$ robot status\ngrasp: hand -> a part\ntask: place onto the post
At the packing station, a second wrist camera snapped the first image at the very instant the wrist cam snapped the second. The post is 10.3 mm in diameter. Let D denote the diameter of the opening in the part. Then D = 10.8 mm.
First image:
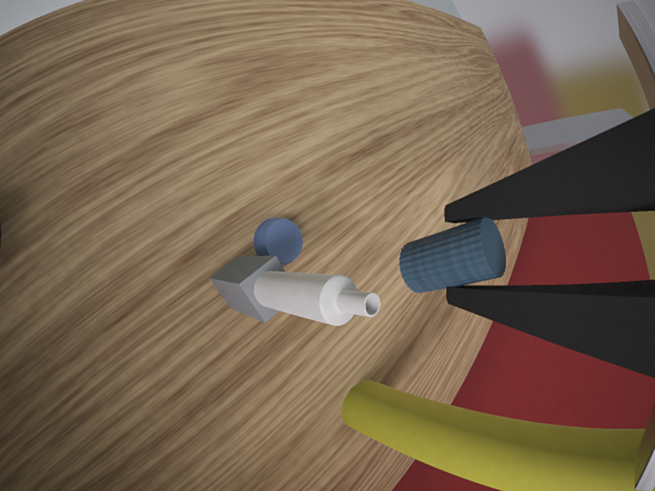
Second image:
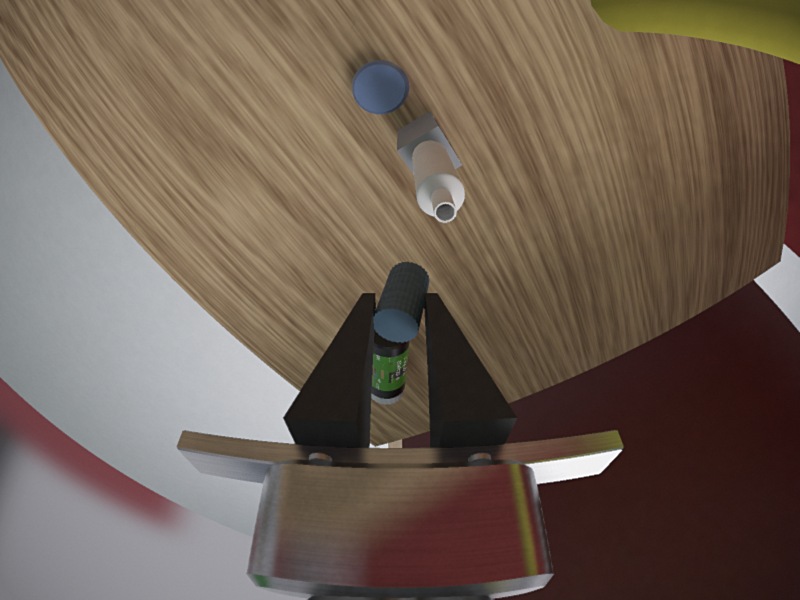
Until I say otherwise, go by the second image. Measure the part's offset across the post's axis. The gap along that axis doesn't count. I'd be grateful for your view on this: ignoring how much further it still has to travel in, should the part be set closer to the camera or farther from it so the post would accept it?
closer
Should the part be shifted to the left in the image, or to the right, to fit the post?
It should be shifted to the right.
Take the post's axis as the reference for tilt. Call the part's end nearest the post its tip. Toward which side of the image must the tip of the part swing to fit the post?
Left
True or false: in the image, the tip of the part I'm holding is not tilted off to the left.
True
